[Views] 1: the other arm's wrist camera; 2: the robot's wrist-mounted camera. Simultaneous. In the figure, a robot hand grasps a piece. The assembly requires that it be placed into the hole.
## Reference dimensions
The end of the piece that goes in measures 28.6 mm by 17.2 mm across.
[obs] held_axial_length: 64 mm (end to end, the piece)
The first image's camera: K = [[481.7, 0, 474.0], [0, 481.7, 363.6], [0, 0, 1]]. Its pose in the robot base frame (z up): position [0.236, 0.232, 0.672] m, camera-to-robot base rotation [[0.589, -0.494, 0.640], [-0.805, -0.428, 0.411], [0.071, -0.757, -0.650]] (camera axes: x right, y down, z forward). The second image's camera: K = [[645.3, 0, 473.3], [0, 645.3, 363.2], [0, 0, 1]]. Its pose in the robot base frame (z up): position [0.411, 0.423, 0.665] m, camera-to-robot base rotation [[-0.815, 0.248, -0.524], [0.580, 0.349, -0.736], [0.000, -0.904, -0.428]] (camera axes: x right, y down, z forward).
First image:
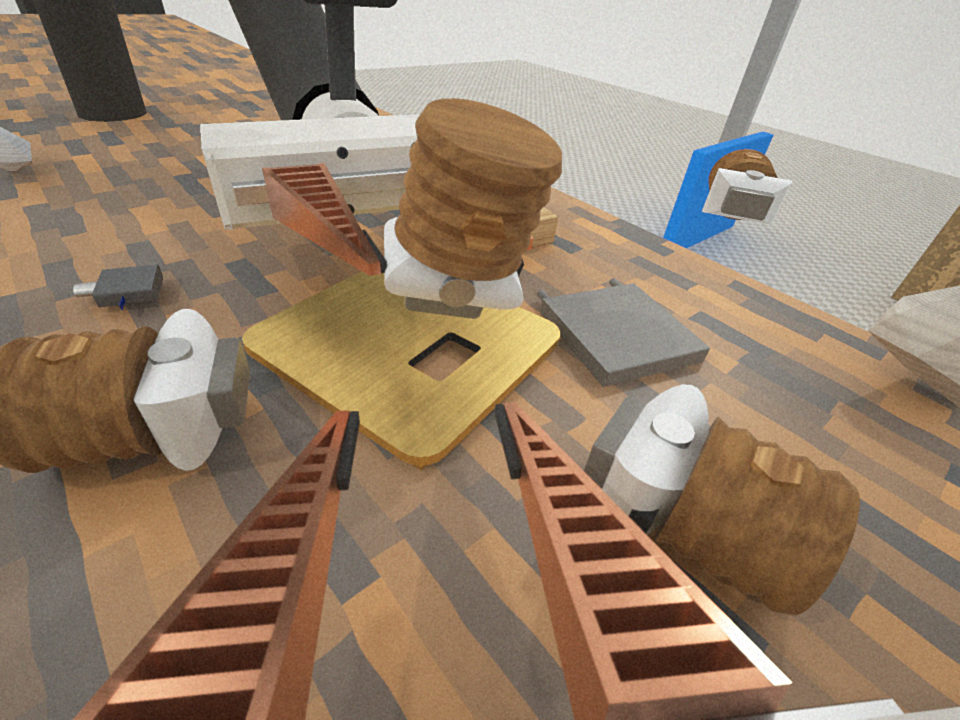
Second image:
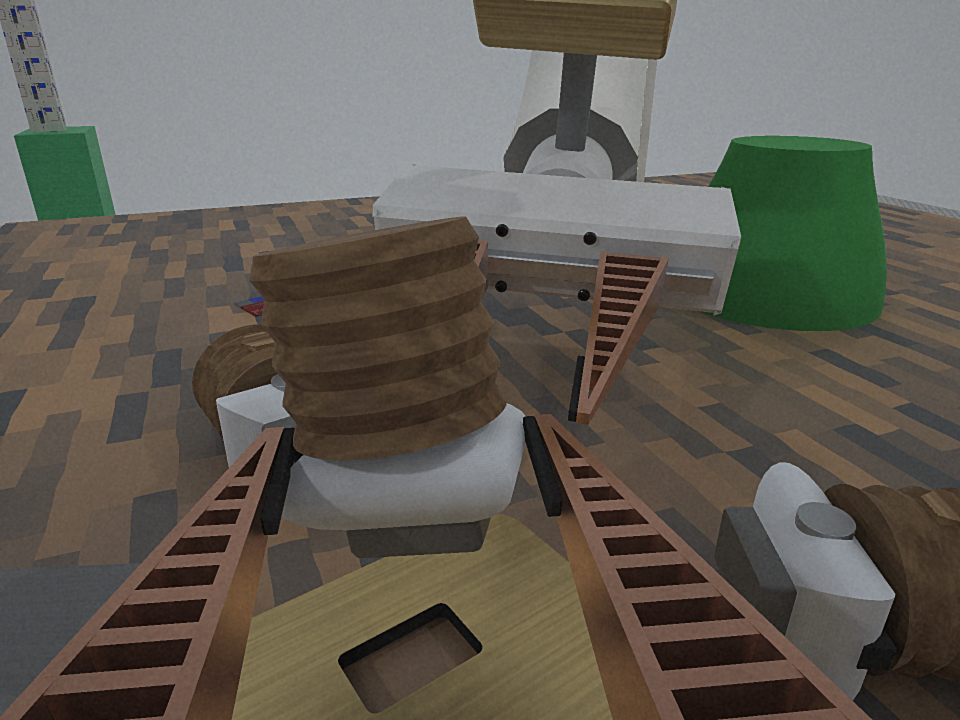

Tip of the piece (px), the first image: [440, 299]
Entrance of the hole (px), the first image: [445, 355]
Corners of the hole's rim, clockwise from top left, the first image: [405, 363], [450, 330], [482, 347], [439, 382]
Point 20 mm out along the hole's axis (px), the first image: [447, 316]
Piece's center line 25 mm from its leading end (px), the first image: [458, 245]
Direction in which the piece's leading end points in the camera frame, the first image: [-0.29, 0.64, 0.71]
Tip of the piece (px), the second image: [425, 533]
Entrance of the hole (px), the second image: [411, 653]
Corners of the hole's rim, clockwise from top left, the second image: [334, 657], [443, 600], [486, 649], [371, 717]
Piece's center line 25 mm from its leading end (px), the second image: [402, 426]
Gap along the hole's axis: 31.2 mm
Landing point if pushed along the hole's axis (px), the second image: [429, 638]
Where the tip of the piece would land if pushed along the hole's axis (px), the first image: [438, 362]

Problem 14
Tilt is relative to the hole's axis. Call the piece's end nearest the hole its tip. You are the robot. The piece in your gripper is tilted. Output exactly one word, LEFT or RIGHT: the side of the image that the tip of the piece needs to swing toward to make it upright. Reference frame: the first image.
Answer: RIGHT

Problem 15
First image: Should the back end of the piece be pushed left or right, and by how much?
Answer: Left, 13°

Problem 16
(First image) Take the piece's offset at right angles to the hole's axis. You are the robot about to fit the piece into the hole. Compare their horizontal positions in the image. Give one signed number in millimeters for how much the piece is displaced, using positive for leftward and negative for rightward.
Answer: +2.7 mm

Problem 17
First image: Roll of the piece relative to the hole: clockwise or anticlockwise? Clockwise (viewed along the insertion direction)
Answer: Clockwise

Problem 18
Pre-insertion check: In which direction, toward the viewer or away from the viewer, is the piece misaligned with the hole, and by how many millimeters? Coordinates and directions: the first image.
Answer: Toward the viewer, 5.2 mm

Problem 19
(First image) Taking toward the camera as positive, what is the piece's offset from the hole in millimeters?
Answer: 5.2 mm

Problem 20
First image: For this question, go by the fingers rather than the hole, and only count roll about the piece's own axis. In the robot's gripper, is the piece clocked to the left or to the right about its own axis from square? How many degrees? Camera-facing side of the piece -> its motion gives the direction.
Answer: 17 deg left

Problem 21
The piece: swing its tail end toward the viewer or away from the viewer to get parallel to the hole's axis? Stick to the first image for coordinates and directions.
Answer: Away

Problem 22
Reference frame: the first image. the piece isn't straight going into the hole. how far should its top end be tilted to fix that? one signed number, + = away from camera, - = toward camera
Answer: +7°

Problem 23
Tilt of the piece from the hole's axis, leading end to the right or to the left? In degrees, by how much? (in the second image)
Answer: 9 deg right

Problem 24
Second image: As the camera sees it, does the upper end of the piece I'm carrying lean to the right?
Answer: No
